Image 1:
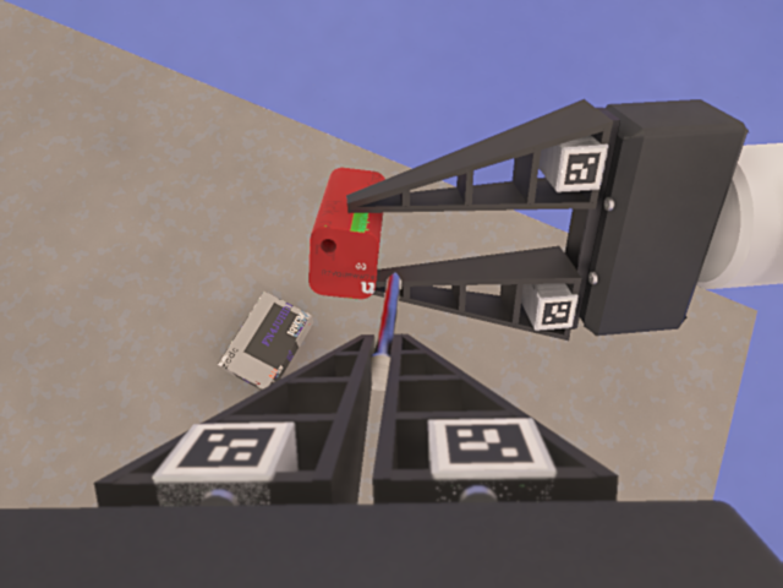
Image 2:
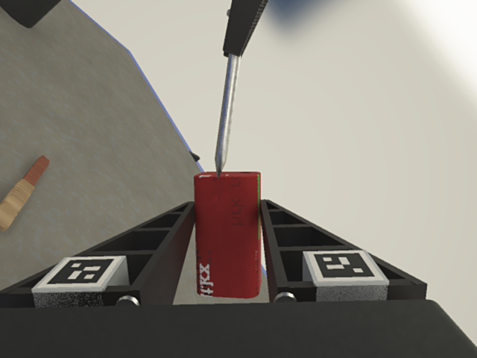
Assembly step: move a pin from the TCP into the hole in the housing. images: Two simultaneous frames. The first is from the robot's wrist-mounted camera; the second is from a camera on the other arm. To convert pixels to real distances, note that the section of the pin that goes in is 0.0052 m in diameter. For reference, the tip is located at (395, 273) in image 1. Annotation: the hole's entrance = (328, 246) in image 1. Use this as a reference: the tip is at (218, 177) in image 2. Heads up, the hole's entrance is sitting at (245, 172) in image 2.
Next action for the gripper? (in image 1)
Swing the pin's back end 3° right and 8° away from the camera, pivoting on its tip. Move the pin 26.5 mm left and 7.2 mm towards the camera. Then guide it straight in.
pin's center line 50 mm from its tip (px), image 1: (385, 337)
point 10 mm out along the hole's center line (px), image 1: (324, 259)
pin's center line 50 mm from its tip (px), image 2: (233, 61)
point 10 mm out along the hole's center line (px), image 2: (244, 152)
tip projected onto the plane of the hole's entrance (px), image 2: (218, 178)
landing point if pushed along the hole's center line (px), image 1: (395, 273)
